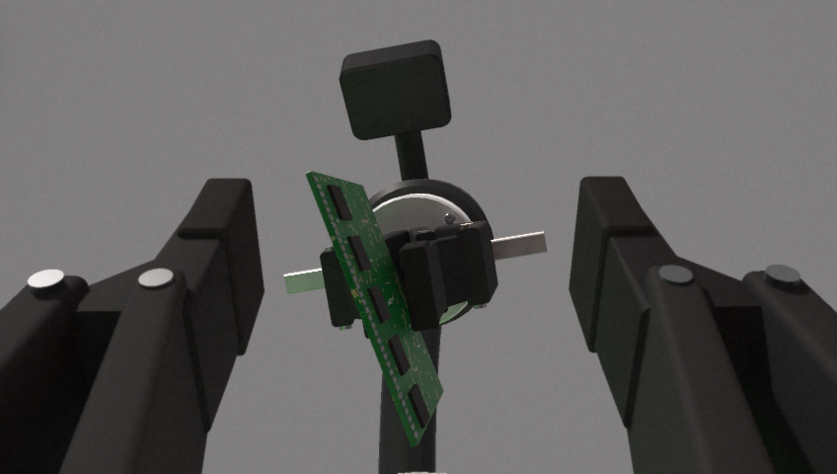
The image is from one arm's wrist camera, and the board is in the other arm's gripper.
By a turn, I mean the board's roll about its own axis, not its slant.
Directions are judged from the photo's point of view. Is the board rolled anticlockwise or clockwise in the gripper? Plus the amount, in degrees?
anticlockwise, 12°
